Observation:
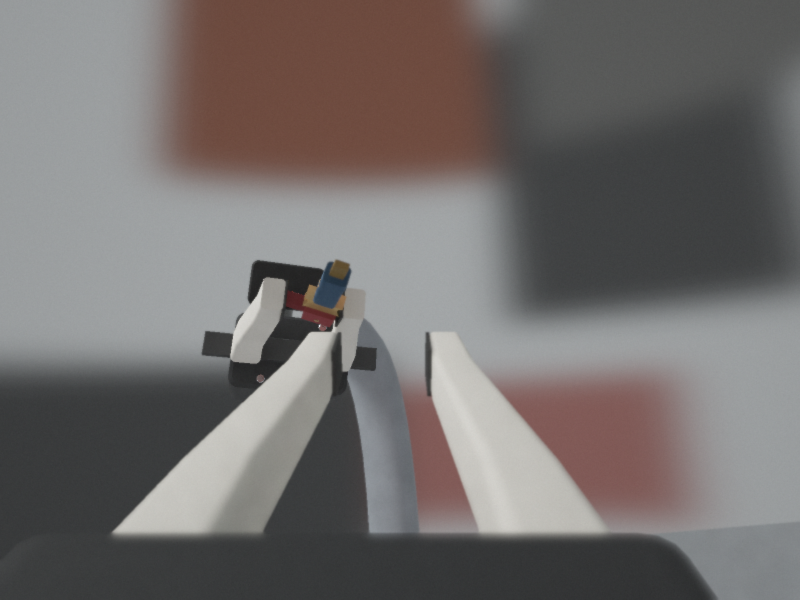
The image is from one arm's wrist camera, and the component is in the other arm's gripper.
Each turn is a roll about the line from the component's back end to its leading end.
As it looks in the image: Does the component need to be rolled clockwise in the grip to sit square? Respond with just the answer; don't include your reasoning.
no
